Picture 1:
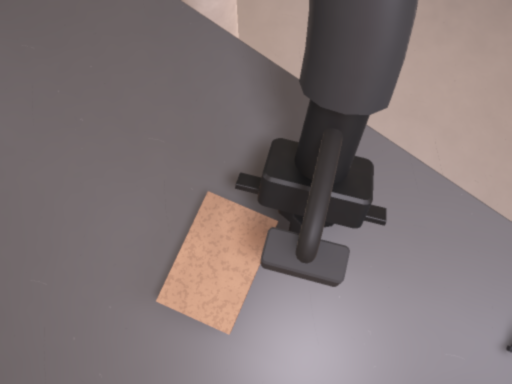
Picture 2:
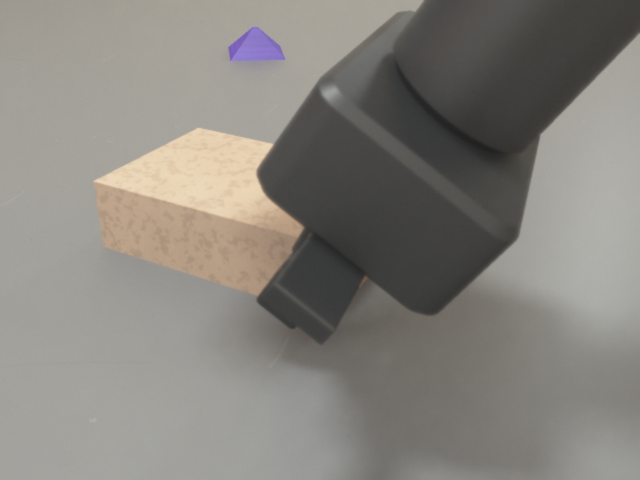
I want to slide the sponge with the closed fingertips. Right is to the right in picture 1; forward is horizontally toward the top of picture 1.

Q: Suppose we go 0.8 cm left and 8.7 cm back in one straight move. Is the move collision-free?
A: Yes.
